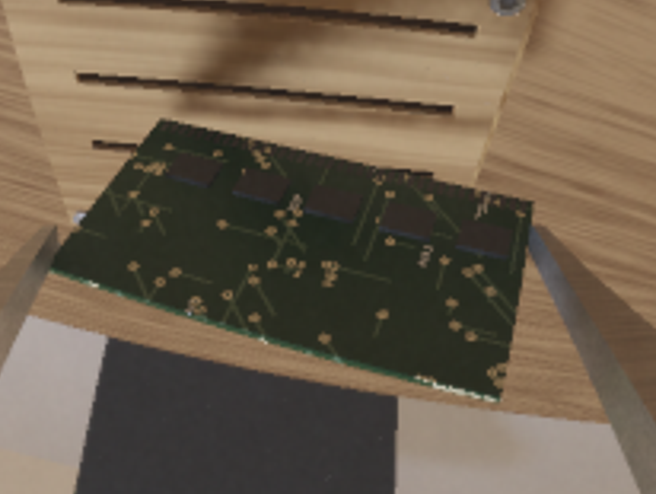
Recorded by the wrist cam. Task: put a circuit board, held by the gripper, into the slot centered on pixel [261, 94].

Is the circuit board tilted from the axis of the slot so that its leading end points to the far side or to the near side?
far side
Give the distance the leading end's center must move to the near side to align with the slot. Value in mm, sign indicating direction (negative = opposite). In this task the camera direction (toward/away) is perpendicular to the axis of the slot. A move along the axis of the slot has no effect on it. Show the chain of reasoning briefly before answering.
Leading end at [338, 160], slot at [261, 94]
Gap along the axis ≈ 13.1 mm
Pushed straight in, it lands at [340, 111]
Its miss has a component of 9.4 px to the far side
Scale that way ≈ 3.31 px/mm
Offset = 9.4 / 3.31 = 2.8 mm
So: 2.8
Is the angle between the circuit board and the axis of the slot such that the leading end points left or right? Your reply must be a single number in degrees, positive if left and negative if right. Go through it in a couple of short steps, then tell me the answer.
Leading end at [338, 160]
30 mm back along its center line: [286, 269]
If it were straight, that would be at [330, 294]
The difference has a component of 46.8 px left
At about 5.84 px/mm, that's 46.8 / 5.84 = 8.0 mm
Its tail end leans asin(8.0 / 30) = 15° that way, so its leading end points right
So: -15
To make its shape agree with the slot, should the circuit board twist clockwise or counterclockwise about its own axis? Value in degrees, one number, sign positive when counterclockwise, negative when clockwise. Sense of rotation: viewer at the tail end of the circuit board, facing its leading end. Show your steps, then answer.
Across its leading end, its midline runs from [169, 122] to [524, 202]
Matched to the slot, that would run from [167, 110] to [520, 214]
So it's rolled about 5° counterclockwise
So: -5
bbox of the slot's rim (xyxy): [76, 73, 454, 117]
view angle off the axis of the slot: 46°
